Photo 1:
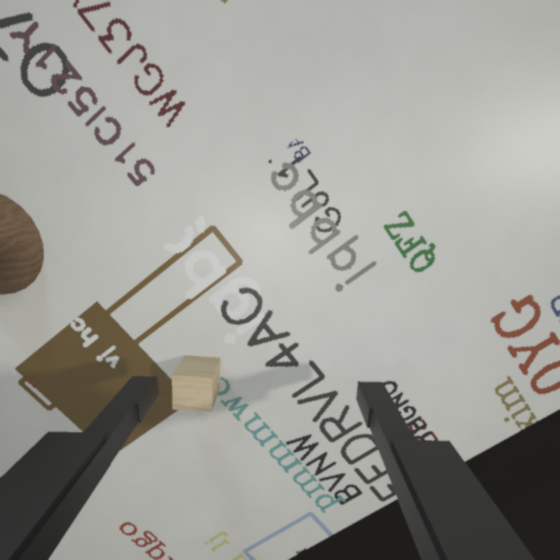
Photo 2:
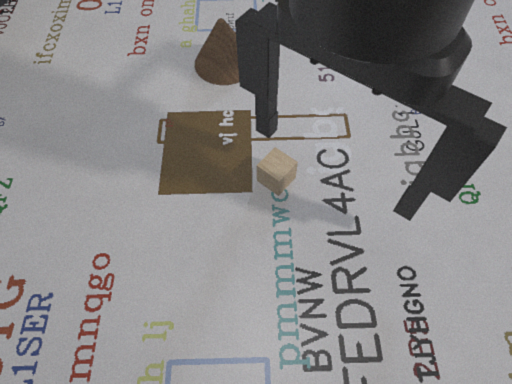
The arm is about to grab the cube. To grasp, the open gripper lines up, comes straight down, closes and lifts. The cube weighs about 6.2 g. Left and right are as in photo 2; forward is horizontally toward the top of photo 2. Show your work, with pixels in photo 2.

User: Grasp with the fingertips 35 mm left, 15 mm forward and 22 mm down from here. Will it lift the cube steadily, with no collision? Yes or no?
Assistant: Open fingertips: [228, 137] and [334, 201]
Their height above the table: 12 mm
Way in: clear.
The fingers overlap it by 10 mm from their tips.
Width at the pads: 21 mm
Once gripped, the pads press on it head-on.
Weight: about 6.2 g
Center of mass: [276, 171], 3 mm horizontally from the middle of where it's gripped
The pads can hold that.
Answer: Yes
